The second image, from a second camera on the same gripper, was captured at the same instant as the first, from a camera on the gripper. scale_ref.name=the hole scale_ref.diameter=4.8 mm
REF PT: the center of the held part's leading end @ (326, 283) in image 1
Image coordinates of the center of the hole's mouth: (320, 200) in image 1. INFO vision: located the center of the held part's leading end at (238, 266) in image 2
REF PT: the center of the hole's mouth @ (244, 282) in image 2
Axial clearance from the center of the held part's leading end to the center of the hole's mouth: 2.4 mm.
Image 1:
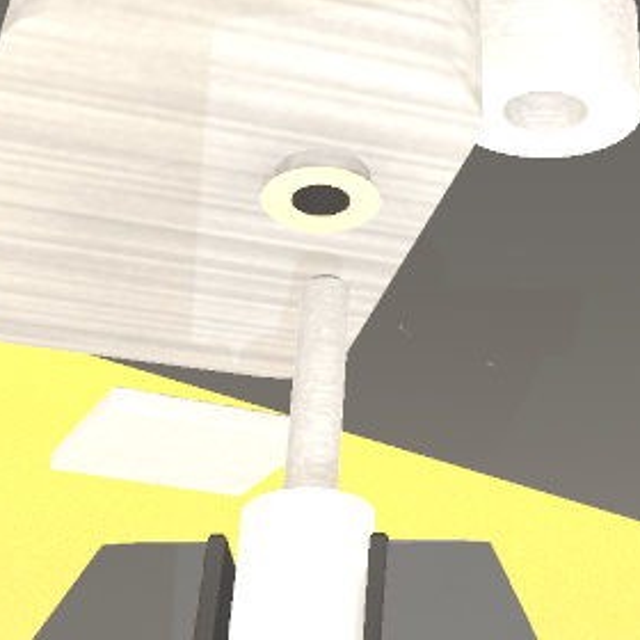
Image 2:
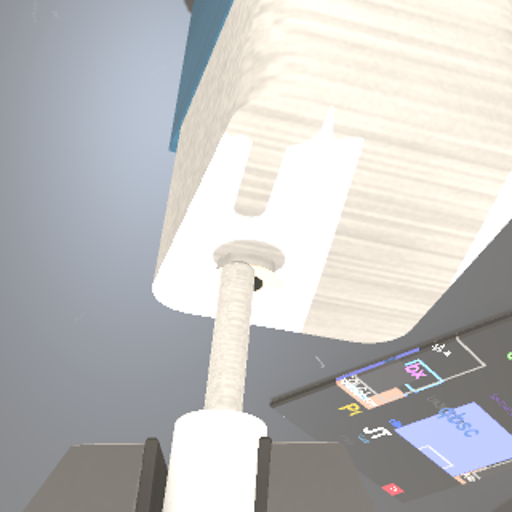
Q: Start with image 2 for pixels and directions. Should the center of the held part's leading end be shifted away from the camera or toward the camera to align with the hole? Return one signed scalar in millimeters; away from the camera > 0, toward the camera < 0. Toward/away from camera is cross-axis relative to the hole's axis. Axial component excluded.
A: 8.5

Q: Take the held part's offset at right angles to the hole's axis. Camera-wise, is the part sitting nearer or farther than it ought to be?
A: nearer

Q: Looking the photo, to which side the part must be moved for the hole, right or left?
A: Right

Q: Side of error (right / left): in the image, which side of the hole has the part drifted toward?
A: Left

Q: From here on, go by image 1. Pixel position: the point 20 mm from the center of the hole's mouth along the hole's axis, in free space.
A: (299, 459)

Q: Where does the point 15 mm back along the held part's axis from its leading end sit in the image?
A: (311, 471)

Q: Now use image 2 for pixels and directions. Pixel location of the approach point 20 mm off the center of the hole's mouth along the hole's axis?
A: (227, 454)

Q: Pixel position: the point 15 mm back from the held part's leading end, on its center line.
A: (224, 398)

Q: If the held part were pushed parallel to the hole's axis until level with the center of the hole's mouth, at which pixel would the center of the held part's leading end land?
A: (240, 247)

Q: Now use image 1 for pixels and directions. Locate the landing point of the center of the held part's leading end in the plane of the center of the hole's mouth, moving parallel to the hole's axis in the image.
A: (328, 256)

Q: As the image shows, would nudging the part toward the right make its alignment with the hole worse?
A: Yes

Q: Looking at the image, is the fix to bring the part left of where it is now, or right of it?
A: The fix is to bring it left.
